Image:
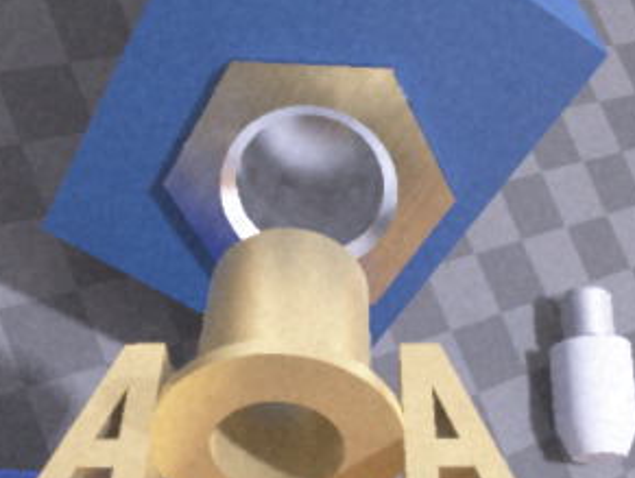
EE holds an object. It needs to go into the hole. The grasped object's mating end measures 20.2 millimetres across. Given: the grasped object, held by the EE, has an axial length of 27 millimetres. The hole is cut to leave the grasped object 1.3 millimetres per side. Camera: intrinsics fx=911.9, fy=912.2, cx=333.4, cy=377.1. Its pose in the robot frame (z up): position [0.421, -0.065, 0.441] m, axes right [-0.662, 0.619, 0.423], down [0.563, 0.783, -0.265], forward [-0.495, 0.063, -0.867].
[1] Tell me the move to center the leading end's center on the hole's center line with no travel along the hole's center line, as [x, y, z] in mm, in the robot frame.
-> [-0.4, -0.5, 1.0]
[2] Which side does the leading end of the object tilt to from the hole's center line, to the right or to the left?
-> left
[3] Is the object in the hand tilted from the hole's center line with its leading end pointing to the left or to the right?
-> left
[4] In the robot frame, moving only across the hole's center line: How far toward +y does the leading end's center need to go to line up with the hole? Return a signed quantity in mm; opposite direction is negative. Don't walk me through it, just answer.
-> -0.5
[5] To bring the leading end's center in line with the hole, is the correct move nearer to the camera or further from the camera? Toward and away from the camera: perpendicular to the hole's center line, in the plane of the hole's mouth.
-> nearer
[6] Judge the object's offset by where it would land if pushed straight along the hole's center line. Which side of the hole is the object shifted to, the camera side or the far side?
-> The far side, 1.2 mm.
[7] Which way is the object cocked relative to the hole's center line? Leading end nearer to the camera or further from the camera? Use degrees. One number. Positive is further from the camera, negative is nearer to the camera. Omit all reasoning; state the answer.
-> -5
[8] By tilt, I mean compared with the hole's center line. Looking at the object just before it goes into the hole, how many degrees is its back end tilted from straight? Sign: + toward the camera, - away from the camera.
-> -5°
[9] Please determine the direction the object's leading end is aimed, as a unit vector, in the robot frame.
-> [-0.75, -0.48, -0.45]
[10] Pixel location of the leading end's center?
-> (289, 294)
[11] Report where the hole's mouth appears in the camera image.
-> (308, 192)
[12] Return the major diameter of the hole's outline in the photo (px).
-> 151 px
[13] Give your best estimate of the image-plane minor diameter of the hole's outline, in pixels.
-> 137 px
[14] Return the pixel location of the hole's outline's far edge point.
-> (297, 257)
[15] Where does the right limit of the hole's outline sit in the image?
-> (382, 206)
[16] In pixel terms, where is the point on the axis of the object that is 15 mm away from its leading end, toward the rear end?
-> (283, 373)
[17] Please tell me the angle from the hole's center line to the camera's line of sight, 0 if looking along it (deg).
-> 26°
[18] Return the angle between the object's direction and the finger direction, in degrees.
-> 14°
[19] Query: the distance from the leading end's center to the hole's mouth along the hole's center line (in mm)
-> 27.6 mm
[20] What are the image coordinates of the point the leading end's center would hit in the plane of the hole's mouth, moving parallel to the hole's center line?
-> (306, 199)
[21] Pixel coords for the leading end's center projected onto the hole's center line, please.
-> (291, 287)
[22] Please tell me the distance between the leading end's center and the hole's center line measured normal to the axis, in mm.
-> 1.2 mm
